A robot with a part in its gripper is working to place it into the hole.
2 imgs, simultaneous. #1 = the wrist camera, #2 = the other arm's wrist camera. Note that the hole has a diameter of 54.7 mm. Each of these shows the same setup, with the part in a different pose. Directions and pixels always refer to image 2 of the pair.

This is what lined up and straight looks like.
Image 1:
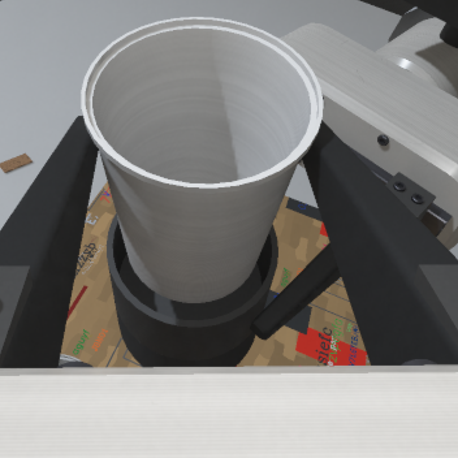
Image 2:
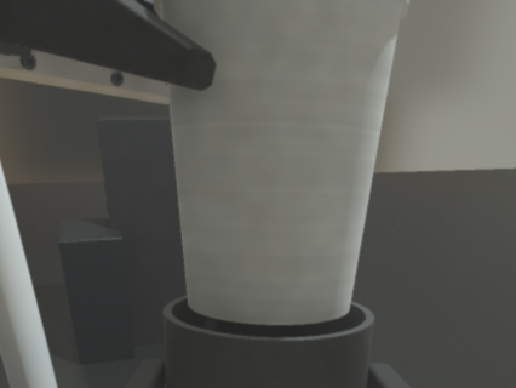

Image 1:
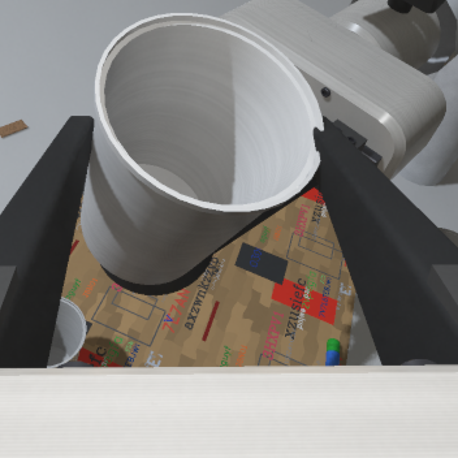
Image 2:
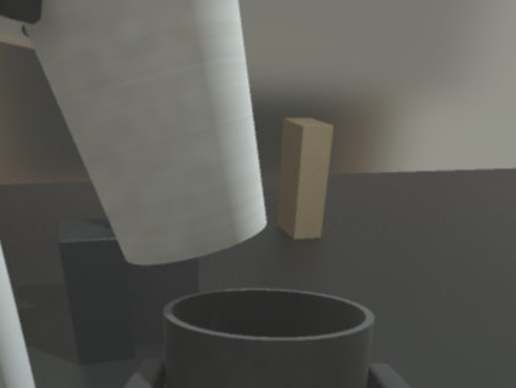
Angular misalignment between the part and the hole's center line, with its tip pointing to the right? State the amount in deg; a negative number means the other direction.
14.3
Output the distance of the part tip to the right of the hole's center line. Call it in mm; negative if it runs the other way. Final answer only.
-21.9
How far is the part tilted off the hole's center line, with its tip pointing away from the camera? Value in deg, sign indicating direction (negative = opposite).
8.1
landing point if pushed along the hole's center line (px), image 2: (196, 291)
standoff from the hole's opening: 17.0 mm
